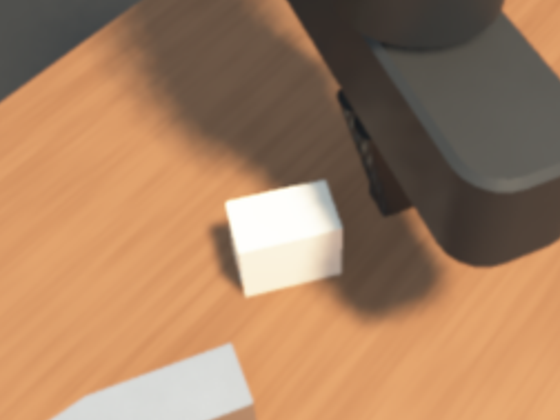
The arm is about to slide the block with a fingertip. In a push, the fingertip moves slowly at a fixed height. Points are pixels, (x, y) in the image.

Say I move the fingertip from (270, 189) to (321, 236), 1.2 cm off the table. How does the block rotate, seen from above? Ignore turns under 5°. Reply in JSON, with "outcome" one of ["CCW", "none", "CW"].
{"outcome": "CW"}
